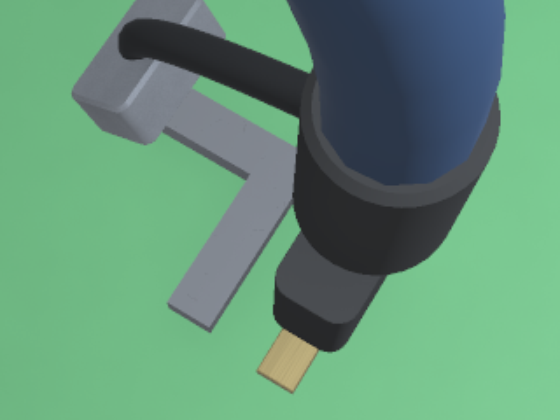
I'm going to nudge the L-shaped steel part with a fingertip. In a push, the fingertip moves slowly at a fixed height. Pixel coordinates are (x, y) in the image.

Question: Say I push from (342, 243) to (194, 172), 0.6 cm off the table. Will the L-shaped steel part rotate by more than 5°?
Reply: No.
